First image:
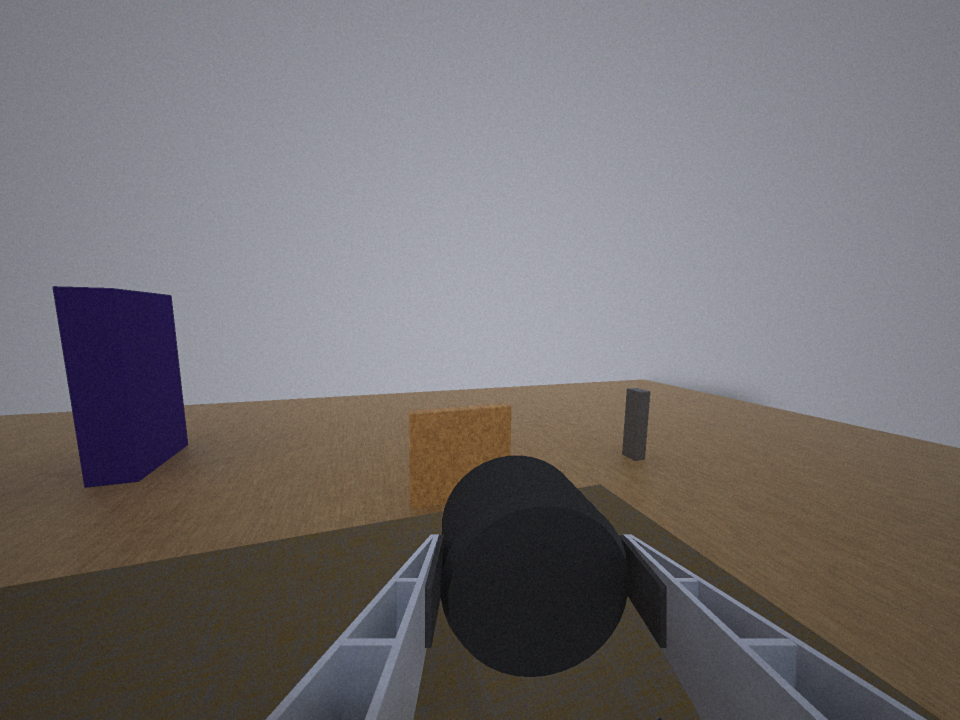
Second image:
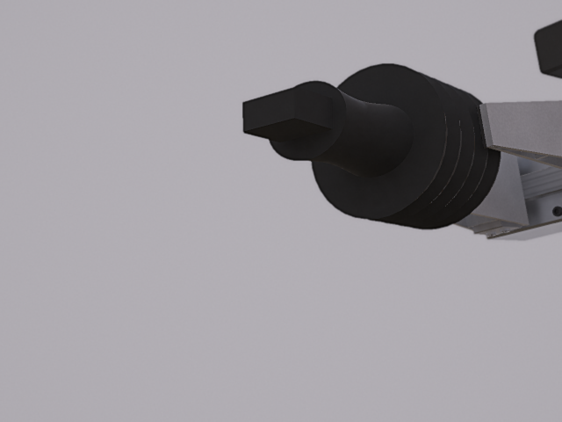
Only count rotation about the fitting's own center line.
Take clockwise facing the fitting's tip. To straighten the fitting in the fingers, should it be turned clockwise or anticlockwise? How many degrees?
5° anticlockwise
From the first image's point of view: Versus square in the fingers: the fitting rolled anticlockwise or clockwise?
Anticlockwise
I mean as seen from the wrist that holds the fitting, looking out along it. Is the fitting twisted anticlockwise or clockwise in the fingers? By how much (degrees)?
5° anticlockwise
